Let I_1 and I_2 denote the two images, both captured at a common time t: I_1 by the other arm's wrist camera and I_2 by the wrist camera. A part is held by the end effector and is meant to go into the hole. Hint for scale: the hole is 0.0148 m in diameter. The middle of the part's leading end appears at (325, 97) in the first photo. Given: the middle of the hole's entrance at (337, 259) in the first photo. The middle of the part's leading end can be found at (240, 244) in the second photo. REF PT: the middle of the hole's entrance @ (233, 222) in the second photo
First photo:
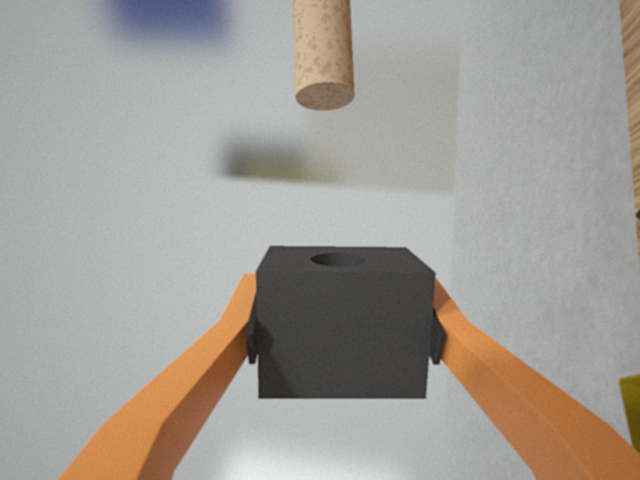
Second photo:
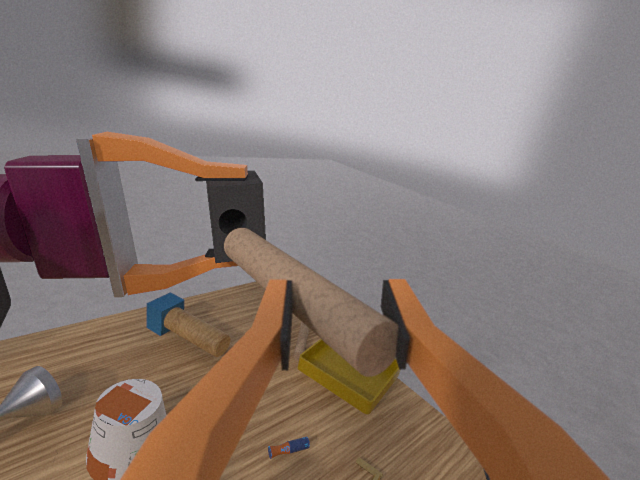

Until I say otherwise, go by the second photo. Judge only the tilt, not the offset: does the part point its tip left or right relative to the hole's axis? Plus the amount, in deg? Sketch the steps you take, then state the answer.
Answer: Tip at (240, 244)
50 mm back along its center line: (300, 289)
If it were straight, that would be at (256, 306)
The difference has a component of 47.2 px right
At about 3.26 px/mm, that's 47.2 / 3.26 = 14.5 mm
Its tail end leans asin(14.5 / 50) = 17° that way, so its tip points left
=> left, 17°
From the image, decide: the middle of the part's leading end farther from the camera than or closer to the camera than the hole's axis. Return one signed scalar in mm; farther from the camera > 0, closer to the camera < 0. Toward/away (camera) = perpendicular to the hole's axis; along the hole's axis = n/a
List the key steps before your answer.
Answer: The second photo: tip at (240, 244), hole at (233, 222)
The first photo: tip at (325, 97), hole at (337, 259)
Let g be the gap along the axis, d the offset away from the second photo's camera, and s the offset to the right in the second photo
s ≈ 0.9 mm
In the second photo it looks 9.7 mm out along the axis: 0.33 g + 0.94 d - 0.01 s = 9.7
In the first photo it looks 39.4 mm out along the axis: 0.97 g + 0.05 d + 0.24 s = 39.4
Solving: g = 40.6 mm, d = -3.9 mm
=> -3.9
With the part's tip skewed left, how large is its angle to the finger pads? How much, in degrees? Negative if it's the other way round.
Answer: 32
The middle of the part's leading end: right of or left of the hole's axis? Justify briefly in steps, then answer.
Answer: Tip at (240, 244), hole at (233, 222)
Gap along the axis ≈ 40.6 mm
Pushed straight in, it lands at (233, 215)
Its miss has a component of 1.8 px right
Scale that way ≈ 1.96 px/mm
Offset = 1.8 / 1.96 = 0.9 mm
=> right
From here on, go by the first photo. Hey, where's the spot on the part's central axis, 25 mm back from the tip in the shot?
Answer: (321, 1)
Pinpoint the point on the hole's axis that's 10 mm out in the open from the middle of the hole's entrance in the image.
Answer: (338, 221)
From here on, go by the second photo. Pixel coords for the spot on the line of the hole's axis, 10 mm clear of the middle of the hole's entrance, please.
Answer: (234, 228)
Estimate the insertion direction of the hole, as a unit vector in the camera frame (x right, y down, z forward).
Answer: [-0.29, -0.36, 0.89]
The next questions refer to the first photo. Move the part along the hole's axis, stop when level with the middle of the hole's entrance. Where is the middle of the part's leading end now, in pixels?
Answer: (322, 258)
